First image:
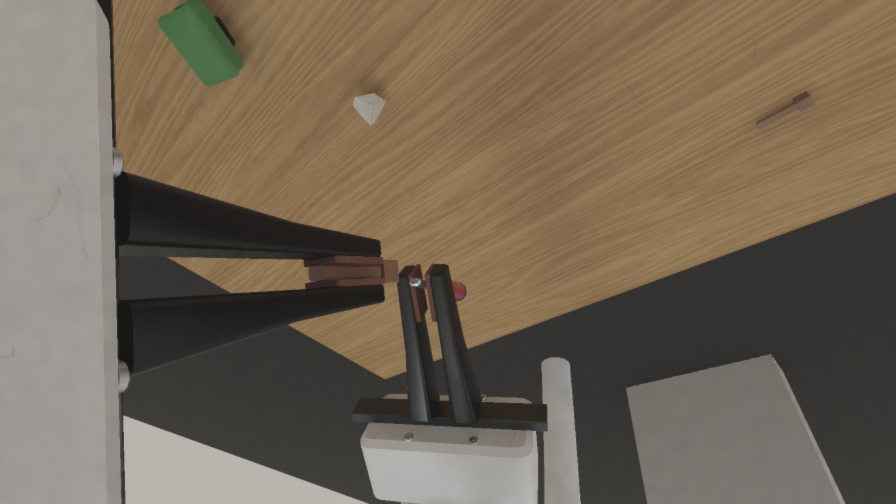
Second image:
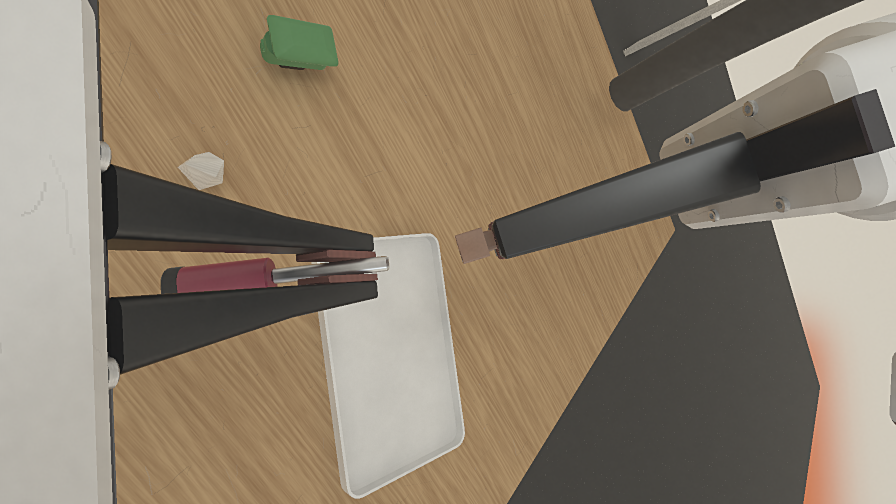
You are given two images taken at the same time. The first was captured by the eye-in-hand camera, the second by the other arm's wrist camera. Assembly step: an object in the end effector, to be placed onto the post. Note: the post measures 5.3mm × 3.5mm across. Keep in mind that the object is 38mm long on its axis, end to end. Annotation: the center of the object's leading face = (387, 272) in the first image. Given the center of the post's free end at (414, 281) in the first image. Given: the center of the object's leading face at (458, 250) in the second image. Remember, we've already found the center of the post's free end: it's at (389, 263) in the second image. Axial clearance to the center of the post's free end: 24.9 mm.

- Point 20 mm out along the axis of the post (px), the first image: (396, 277)
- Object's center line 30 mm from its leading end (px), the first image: (335, 273)
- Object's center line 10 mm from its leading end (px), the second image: (485, 241)
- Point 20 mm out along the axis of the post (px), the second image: (446, 256)
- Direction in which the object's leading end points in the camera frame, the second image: [-0.95, 0.30, 0.01]
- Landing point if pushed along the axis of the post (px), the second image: (388, 258)
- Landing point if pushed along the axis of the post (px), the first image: (410, 278)
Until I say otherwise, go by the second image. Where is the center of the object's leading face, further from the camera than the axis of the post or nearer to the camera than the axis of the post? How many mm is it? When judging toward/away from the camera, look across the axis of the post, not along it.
Further, 1.8 mm
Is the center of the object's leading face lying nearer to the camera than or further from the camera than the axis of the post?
Further
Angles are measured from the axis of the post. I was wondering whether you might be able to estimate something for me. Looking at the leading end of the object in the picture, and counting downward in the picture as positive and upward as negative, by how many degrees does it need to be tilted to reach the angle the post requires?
-11°
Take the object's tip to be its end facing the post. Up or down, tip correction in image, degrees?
Up 11°
